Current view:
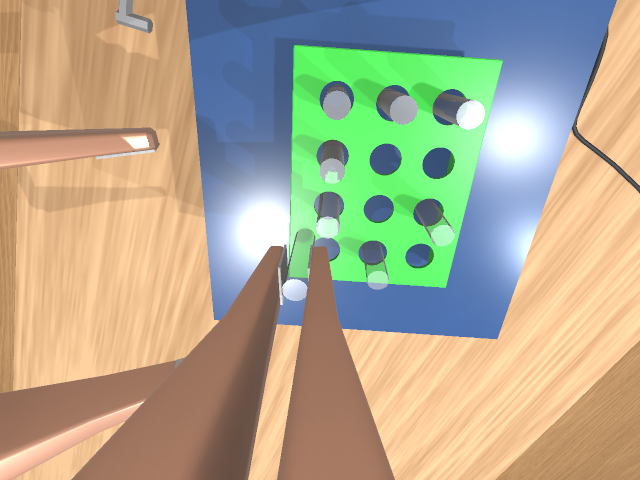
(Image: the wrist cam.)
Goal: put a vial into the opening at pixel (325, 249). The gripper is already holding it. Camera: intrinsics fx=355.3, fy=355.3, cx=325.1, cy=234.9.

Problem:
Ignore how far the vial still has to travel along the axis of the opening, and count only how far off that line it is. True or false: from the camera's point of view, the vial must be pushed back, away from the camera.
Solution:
True

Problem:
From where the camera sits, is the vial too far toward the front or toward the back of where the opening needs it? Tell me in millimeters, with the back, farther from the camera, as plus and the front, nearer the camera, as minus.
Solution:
-6 mm

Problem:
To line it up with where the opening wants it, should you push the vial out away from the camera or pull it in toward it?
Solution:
Push out

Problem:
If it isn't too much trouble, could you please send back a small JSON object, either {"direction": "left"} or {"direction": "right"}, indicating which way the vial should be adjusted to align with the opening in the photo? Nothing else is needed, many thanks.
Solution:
{"direction": "right"}

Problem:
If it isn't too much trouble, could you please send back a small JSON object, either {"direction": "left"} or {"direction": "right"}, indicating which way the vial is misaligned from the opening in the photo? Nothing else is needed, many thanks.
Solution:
{"direction": "left"}
